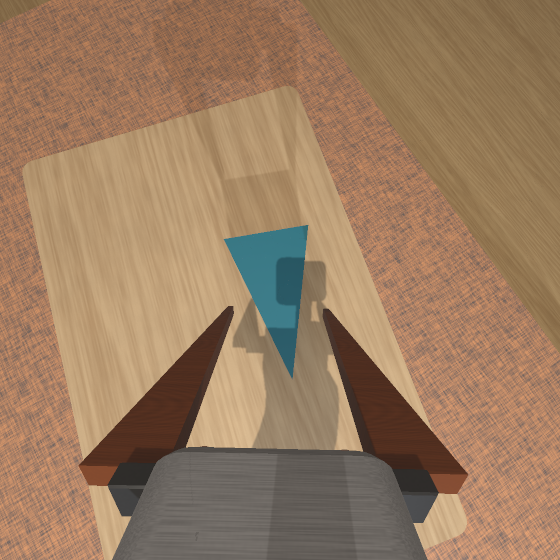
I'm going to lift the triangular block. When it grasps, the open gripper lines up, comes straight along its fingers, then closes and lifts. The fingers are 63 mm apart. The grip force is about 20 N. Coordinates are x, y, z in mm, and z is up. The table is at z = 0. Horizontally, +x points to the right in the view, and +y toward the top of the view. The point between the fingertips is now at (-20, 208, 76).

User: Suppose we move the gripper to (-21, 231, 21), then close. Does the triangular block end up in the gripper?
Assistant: Yes

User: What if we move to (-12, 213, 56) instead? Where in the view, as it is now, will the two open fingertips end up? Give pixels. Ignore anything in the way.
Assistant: (248, 303) and (327, 305)

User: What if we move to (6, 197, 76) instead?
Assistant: (270, 325) and (360, 327)

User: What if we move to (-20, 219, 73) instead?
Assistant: (234, 295) and (321, 297)

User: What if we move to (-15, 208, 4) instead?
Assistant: (252, 309) and (314, 311)

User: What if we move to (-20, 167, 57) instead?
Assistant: (237, 363) and (319, 365)

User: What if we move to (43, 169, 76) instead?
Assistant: (323, 366) and (415, 368)

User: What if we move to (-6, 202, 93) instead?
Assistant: (250, 319) and (350, 322)

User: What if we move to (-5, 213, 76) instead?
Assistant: (255, 302) and (344, 304)
